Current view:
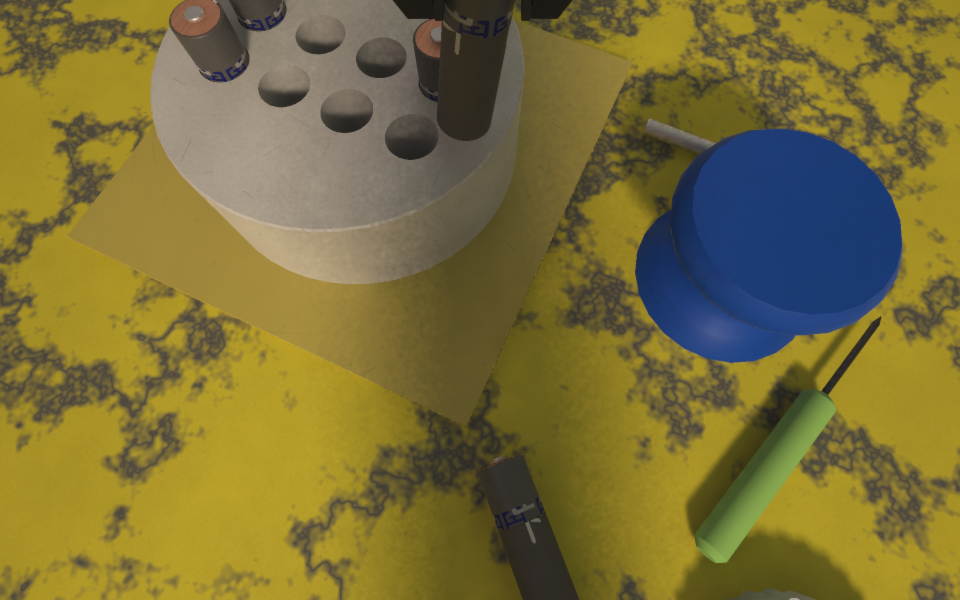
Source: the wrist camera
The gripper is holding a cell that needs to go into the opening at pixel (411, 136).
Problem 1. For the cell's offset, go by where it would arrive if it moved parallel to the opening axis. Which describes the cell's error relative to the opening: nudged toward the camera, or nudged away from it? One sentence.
It's nudged toward the camera.
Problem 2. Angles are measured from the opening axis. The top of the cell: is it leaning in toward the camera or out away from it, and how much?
Out away from the camera, 2 degrees
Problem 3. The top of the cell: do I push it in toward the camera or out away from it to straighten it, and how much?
In toward the camera, 2 degrees
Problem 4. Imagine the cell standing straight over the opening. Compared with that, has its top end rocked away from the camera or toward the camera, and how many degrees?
Away from the camera, 2 degrees.
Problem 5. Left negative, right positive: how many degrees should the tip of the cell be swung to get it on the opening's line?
7°
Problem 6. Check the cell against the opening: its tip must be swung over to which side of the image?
Right
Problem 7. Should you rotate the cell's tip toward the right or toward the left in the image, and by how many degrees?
Toward the right, 7°
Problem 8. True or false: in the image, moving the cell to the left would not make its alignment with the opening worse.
True
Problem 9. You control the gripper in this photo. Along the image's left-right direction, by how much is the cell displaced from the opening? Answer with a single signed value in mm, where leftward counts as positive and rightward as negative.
-14.5 mm
